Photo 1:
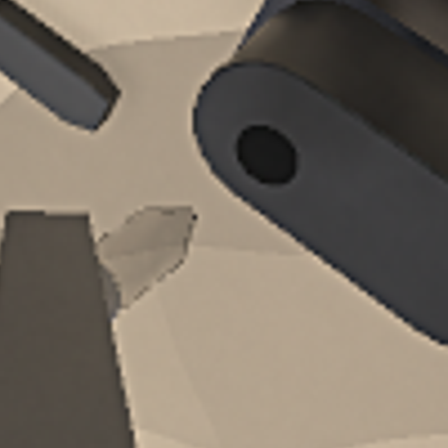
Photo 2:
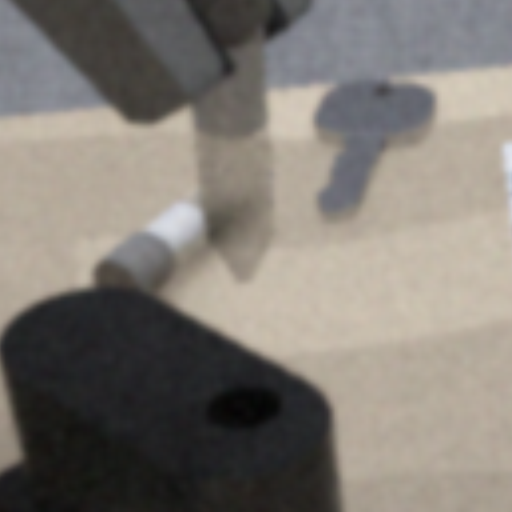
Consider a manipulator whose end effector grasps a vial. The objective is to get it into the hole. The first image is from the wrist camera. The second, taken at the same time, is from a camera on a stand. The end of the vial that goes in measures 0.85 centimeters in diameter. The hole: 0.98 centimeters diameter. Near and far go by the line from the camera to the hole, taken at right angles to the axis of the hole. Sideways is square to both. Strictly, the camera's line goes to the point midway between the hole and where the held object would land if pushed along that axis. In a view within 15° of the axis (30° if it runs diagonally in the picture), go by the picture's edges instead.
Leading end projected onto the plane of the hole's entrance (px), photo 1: (249, 148)
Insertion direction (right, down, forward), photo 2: [0.02, 0.78, 0.63]
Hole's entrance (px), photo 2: (244, 407)
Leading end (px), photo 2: (244, 278)
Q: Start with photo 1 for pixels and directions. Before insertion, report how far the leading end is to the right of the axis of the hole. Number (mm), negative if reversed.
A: -3
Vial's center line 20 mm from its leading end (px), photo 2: (232, 134)
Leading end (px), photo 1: (189, 215)
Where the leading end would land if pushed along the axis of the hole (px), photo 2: (263, 412)
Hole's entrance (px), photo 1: (266, 155)
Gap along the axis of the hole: 19 mm
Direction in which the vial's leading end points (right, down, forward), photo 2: [-0.04, 0.70, 0.71]
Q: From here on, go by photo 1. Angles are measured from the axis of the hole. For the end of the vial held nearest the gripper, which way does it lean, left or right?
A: left
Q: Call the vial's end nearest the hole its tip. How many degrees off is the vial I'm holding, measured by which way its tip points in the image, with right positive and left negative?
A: 7°
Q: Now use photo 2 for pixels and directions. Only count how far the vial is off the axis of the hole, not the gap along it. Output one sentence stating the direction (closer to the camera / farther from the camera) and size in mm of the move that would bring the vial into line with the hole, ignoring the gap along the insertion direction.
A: Move it 2 mm farther from the camera.
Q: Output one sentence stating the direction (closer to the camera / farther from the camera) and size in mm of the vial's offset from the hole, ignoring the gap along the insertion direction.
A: The vial is 2 mm closer to the camera.
